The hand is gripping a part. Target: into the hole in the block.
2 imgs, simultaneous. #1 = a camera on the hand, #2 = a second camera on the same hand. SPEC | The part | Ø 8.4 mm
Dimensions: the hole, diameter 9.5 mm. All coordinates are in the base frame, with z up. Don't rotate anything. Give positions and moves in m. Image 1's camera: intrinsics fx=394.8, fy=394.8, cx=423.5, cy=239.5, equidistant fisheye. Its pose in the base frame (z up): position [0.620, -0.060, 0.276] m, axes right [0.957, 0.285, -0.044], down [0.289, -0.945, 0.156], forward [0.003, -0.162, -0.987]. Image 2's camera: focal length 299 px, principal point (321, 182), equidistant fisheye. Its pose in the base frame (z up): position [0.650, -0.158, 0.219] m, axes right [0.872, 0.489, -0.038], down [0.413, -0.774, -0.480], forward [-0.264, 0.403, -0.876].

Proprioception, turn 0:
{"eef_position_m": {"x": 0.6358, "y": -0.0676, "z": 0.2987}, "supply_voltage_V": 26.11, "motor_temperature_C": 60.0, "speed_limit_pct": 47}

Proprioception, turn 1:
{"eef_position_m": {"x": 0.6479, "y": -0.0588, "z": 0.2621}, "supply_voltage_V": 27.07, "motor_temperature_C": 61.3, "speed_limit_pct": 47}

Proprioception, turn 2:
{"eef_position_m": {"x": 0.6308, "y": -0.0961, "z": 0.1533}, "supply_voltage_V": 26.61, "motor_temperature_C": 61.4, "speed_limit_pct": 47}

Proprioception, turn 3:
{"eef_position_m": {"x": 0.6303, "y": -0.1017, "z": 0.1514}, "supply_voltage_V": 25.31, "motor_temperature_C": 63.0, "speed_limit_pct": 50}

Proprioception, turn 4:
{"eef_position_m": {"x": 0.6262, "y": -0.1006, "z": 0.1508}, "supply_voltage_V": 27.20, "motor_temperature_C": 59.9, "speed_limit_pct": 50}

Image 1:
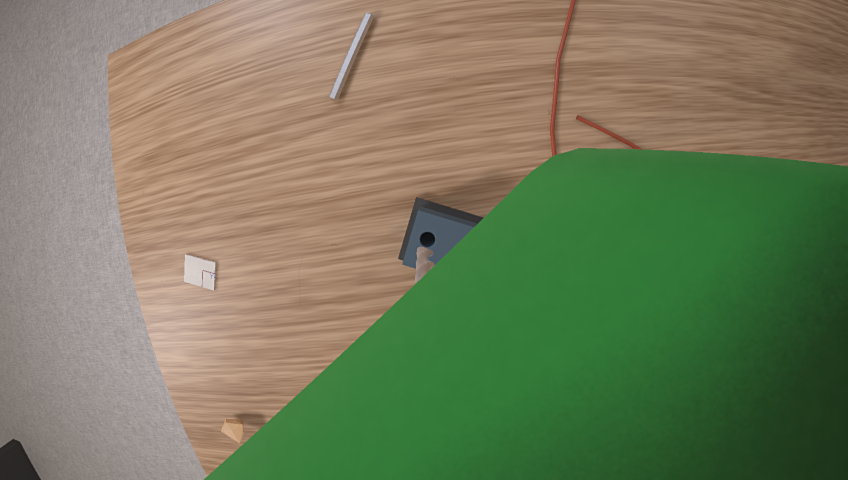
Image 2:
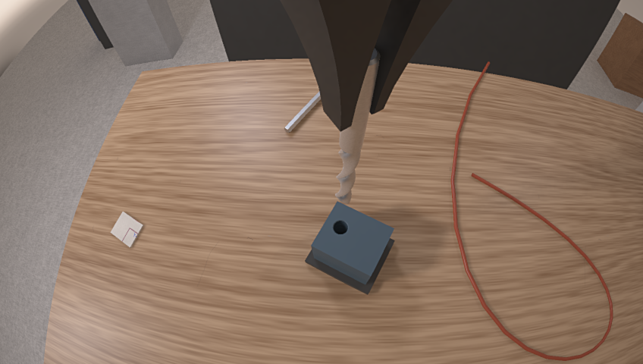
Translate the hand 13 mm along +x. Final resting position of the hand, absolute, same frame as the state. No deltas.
{"x": 0.6392, "y": -0.1006, "z": 0.1508}
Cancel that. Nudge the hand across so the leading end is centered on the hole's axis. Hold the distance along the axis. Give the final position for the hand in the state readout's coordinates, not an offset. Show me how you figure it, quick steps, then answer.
Now at {"x": 0.6262, "y": -0.1006, "z": 0.1508}
Move by {"x": 0.0000, "y": -0.0005, "z": 0.0000}
x: 0.6262 + 0.0000 = 0.6262
y: -0.1006 - 0.0005 = -0.1011
z: 0.1508 + 0.0000 = 0.1508
Answer: {"x": 0.6262, "y": -0.1011, "z": 0.1508}
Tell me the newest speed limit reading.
50%
